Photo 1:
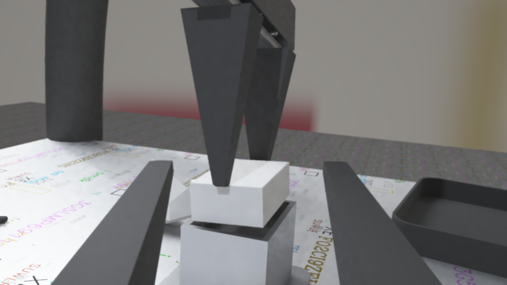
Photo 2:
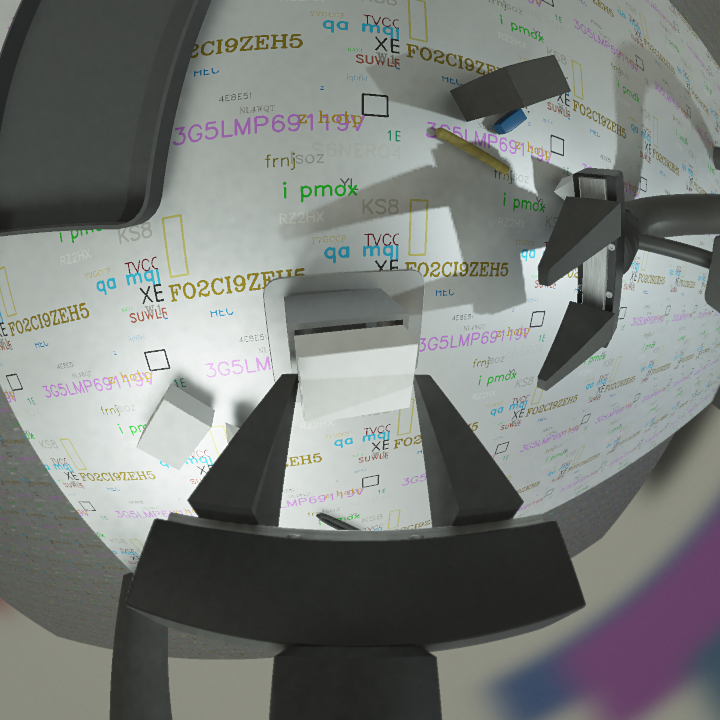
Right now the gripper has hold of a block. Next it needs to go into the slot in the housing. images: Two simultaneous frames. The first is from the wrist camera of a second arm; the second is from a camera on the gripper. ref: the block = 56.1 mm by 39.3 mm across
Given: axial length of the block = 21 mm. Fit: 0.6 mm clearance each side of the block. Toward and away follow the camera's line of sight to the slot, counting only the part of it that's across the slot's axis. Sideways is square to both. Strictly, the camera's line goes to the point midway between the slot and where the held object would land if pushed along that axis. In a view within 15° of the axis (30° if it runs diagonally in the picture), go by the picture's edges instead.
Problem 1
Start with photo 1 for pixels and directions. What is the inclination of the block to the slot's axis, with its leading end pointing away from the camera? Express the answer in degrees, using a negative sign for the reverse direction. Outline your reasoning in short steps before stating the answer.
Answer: If it were straight, the block would be seen about 70° from end-on
It's seen about 71° from end-on
Its tail end leans 71 - 70 = 1° away from the camera, so its leading end points toward the camera
Answer: -1
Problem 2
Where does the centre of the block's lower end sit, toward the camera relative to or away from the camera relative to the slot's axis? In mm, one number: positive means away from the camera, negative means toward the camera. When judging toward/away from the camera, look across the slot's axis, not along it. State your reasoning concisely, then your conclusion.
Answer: Photo 1: leading end at (244, 207), slot at (243, 212)
Photo 2: leading end at (350, 362), slot at (351, 359)
Let g be the gap along the axis, d the offset away from photo 1's camera, and s the offset to the right in photo 1
s ≈ 0.1 mm
In photo 1 it looks 3.1 mm out along the axis: 0.93 g + 0.36 d = 3.1
In photo 2 it looks -1.2 mm across the axis (right is positive): -1.0 d + 0.07 s = -1.2
Solving: g = 2.9 mm, d = 1.2 mm
Answer: 1.2
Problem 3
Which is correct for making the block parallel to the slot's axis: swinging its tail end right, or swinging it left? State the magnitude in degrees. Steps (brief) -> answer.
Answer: Leading end at (244, 207)
20 mm back along its center line: (243, 173)
If it were straight, that would be at (246, 173)
The difference has a component of 2.6 px left
At about 1.78 px/mm, that's 2.6 / 1.78 = 1.5 mm
Its tail end leans asin(1.5 / 20) = 4° that way, so its leading end points right
Answer: Right, 4°
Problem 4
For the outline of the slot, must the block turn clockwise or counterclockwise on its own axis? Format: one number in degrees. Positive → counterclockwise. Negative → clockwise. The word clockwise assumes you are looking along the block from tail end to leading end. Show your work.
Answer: Across its leading end, its midline runs from (212, 204) to (277, 209)
Matched to the slot, that would run from (212, 204) to (277, 209)
So it's rolled about 0°
Answer: 0
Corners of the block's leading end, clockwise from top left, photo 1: (191, 221), (229, 190), (289, 195), (263, 228)
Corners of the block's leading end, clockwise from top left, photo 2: (293, 335), (402, 324), (396, 385), (300, 398)
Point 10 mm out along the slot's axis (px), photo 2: (355, 368)
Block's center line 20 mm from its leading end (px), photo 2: (359, 384)
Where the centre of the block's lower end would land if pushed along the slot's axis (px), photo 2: (348, 360)
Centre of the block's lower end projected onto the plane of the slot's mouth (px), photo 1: (244, 211)
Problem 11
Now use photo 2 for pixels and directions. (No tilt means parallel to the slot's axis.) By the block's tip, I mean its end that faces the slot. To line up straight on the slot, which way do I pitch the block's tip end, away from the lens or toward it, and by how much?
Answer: Away from the lens, 4°
